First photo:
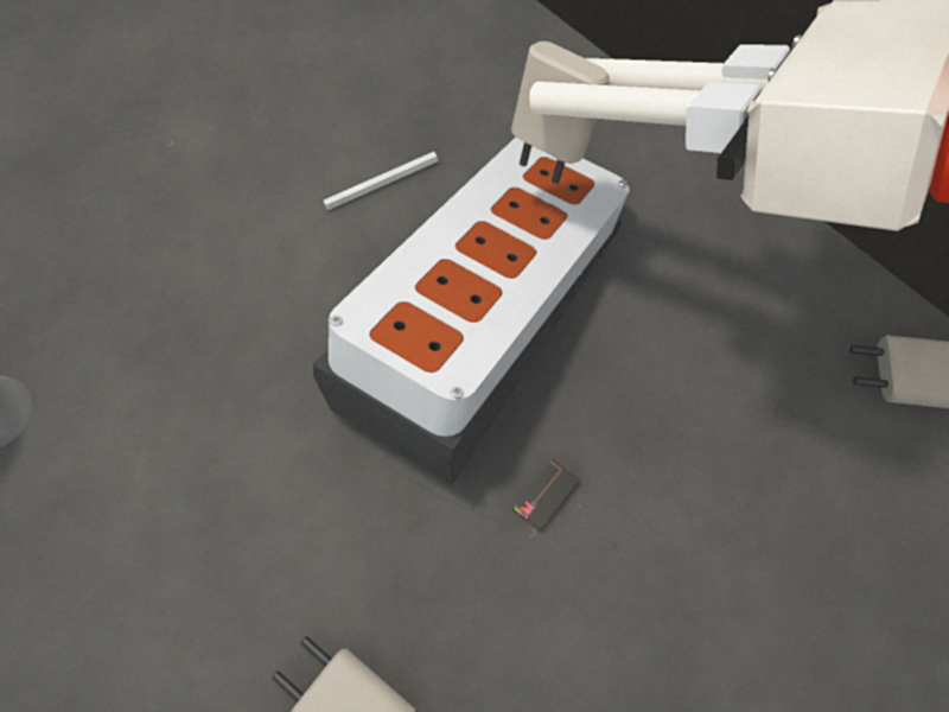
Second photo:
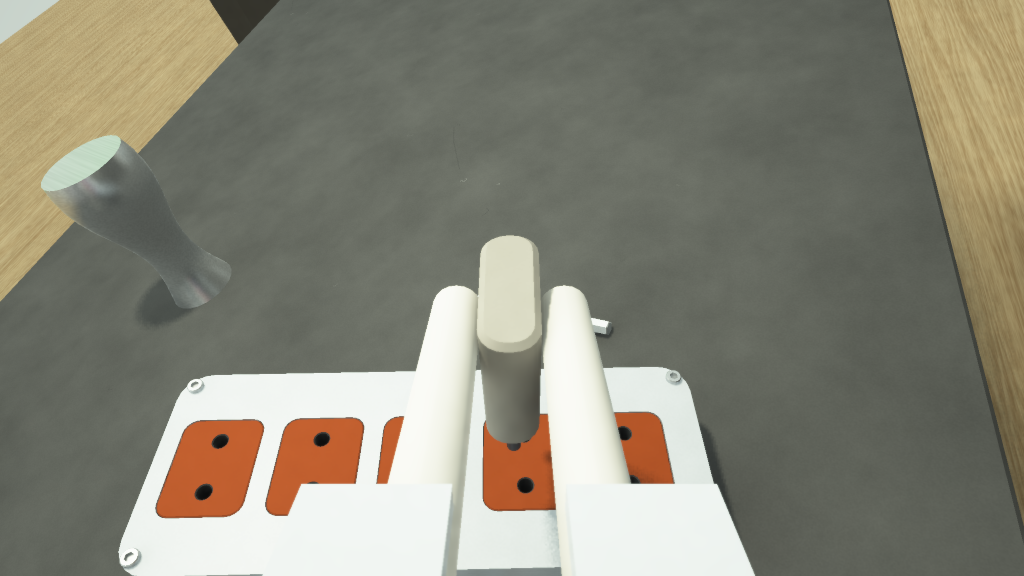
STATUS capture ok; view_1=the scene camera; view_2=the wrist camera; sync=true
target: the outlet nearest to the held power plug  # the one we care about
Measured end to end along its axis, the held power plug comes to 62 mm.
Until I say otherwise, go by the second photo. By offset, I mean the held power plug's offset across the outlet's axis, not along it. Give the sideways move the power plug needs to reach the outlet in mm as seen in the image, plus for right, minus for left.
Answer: +4 mm
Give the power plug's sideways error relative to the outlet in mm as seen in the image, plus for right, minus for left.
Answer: -4 mm
